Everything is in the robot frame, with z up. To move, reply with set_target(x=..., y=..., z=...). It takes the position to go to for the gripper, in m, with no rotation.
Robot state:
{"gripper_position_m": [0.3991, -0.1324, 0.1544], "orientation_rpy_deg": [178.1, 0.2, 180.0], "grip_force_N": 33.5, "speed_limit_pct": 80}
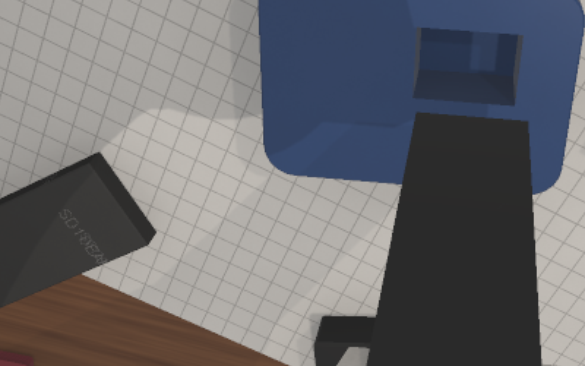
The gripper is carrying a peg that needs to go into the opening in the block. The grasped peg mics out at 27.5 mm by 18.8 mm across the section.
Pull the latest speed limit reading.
80%
